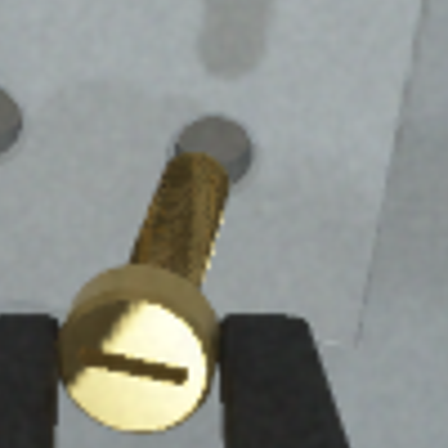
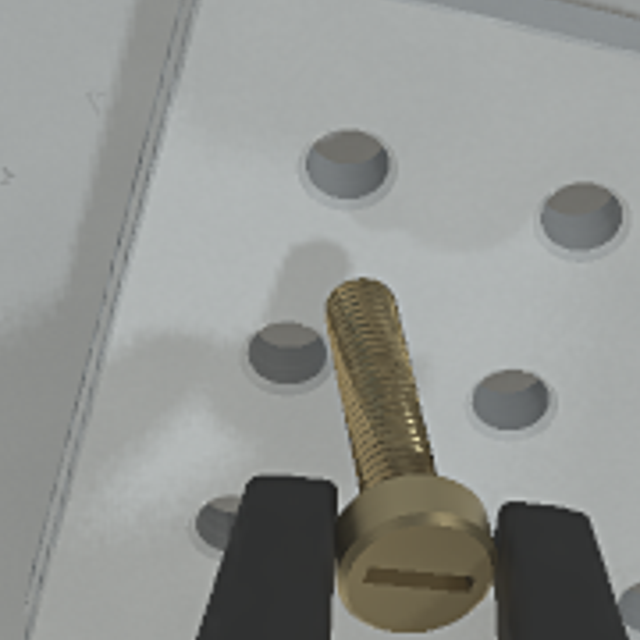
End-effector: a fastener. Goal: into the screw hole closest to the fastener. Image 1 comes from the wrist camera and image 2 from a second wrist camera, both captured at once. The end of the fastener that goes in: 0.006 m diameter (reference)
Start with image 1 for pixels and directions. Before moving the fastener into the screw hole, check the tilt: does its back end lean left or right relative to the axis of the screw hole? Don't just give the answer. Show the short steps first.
Tip at (196, 182)
30 mm back along its center line: (136, 357)
If it were straight, that would be at (193, 358)
The difference has a component of 57.7 px left
At about 14.19 px/mm, that's 57.7 / 14.19 = 4.1 mm
Its back end leans asin(4.1 / 30) = 8° that way, so its tip points right
Final answer: Left
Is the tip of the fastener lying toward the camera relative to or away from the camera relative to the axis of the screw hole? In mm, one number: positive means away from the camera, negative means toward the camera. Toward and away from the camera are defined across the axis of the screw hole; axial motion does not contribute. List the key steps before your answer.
Image 1: tip at (196, 182), screw hole at (213, 156)
Image 2: tip at (359, 305), screw hole at (347, 169)
Let g be the gap along the axis, d the offset away from image 1's camera, and s the offset to the right in image 1
s ≈ -1.5 mm
In image 1 it looks 2.2 mm out along the axis: 0.4 g + 0.92 d + 0.01 s = 2.2
In image 2 it looks 11.0 mm out along the axis: 0.55 g - 0.83 d - 0.09 s = 11.0
Solving: g = 14.1 mm, d = -3.7 mm
Final answer: -3.7
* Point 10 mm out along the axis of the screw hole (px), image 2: (346, 236)
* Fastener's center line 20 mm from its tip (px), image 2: (395, 471)
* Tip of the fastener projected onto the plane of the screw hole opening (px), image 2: (360, 207)
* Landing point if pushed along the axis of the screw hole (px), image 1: (196, 117)
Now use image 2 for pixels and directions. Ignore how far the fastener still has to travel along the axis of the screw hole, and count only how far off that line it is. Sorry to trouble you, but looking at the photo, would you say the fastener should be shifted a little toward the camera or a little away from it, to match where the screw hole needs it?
toward
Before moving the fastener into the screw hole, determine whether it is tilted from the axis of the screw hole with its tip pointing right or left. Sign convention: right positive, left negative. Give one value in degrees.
-8
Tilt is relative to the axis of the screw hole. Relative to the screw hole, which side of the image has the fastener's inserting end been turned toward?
Left
